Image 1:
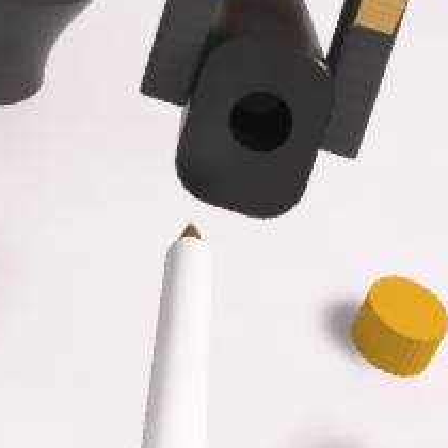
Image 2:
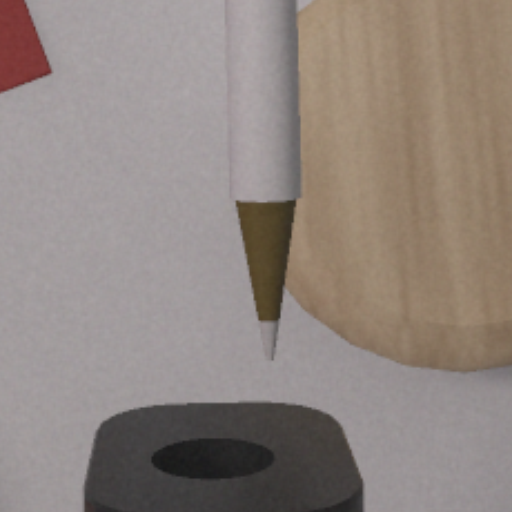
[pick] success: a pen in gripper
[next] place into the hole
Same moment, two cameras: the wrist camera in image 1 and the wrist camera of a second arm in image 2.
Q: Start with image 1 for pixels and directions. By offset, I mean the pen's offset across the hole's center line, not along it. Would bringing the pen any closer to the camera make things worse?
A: No
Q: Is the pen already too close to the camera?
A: No
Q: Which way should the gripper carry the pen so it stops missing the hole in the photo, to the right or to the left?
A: It should carry it to the right.
